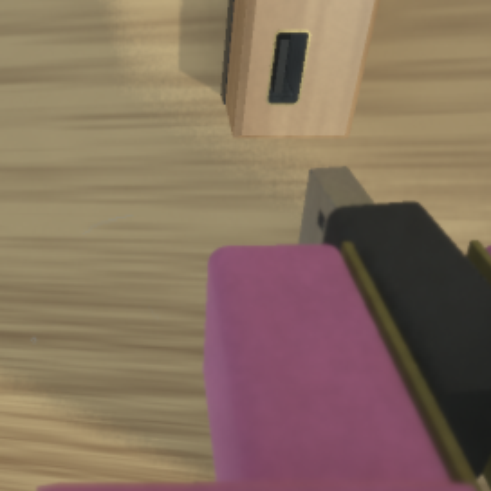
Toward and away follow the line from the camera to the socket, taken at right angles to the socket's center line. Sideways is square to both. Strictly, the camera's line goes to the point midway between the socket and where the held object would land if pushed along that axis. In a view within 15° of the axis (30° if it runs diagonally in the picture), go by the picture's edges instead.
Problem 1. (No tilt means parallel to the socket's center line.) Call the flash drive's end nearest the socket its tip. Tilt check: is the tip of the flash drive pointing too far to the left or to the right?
left
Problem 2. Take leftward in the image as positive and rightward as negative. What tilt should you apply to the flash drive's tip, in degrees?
-7°
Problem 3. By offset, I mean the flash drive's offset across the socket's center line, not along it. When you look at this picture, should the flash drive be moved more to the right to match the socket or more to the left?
right
